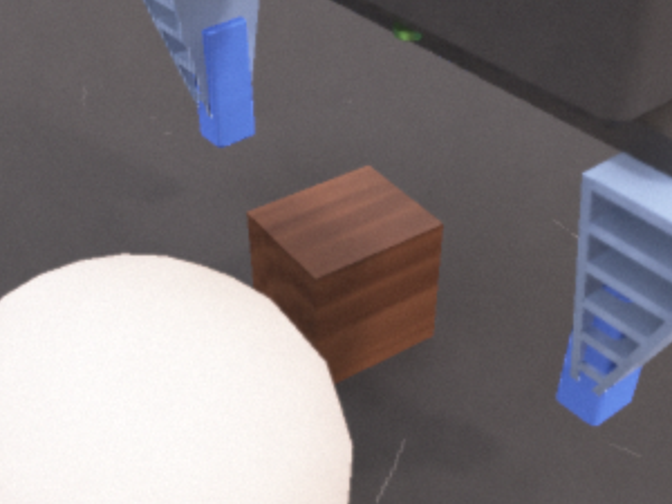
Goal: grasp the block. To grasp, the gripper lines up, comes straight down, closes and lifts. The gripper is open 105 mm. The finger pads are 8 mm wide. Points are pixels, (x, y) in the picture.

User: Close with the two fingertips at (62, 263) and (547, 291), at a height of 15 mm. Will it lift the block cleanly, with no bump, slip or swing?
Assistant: Yes.
